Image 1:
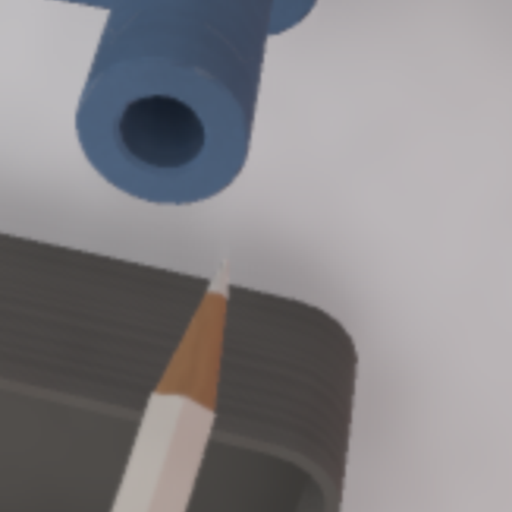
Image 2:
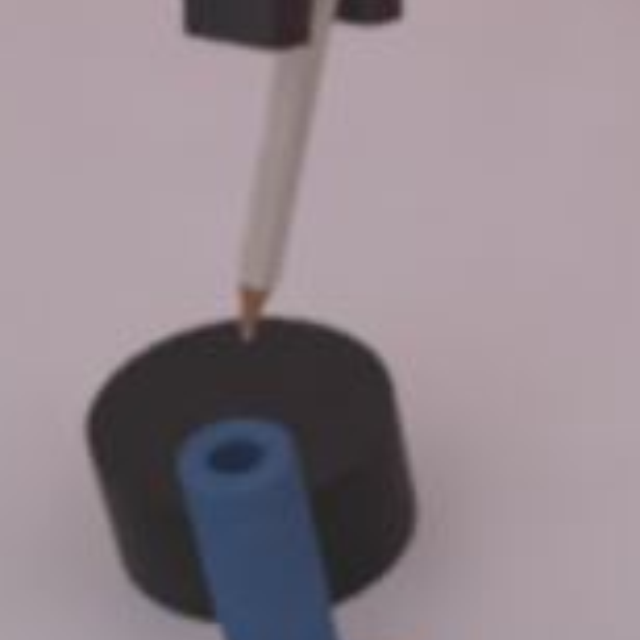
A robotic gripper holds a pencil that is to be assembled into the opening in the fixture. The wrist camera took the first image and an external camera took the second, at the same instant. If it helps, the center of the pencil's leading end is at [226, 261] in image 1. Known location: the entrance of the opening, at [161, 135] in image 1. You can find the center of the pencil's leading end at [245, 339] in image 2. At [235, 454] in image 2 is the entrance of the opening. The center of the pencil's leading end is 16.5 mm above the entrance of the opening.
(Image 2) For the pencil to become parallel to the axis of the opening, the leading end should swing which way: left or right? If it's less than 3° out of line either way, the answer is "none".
right
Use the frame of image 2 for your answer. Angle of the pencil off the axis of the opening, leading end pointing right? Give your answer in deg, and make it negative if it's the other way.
-15
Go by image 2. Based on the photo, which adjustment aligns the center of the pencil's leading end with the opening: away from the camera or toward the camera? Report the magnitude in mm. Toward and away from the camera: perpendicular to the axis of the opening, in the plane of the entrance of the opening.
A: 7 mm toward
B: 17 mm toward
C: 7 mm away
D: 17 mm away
A
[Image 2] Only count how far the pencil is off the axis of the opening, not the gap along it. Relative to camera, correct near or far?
Near
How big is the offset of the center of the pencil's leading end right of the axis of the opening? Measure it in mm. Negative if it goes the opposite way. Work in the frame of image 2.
6
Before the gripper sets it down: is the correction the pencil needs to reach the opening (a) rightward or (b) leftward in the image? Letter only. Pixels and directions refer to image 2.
b
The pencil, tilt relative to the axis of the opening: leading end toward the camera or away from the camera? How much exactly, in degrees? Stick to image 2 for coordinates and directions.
away, 16°
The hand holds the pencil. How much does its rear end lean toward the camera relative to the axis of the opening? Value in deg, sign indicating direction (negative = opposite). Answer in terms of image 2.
16
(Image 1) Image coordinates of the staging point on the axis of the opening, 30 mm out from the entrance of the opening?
[108, 330]
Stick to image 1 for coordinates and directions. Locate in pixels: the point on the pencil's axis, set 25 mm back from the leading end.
[151, 503]
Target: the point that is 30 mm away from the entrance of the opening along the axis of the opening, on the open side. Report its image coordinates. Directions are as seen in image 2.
[198, 303]
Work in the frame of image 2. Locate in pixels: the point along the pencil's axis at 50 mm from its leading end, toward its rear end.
[287, 121]
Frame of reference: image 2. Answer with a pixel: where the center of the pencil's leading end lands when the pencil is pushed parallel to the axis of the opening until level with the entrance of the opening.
[264, 420]
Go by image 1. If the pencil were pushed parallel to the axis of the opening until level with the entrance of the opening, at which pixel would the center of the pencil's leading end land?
[245, 159]
